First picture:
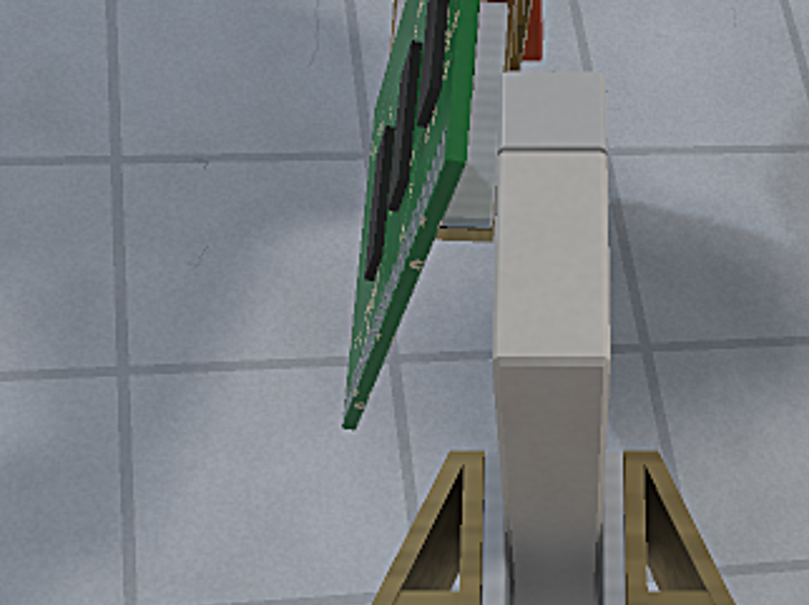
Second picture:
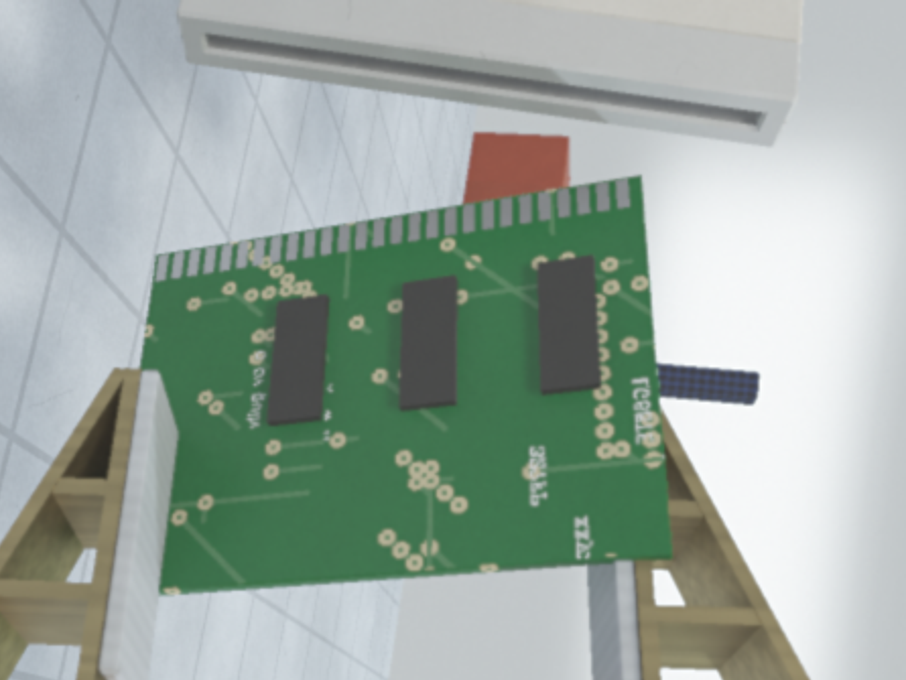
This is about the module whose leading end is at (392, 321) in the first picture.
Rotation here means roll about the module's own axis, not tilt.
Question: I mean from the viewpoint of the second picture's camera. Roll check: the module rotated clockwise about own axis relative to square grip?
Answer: no
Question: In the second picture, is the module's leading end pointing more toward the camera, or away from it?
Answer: away
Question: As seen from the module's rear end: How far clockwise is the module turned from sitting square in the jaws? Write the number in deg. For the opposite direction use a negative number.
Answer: -17.1
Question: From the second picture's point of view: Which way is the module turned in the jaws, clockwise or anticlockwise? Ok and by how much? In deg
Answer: anticlockwise, 17.1°
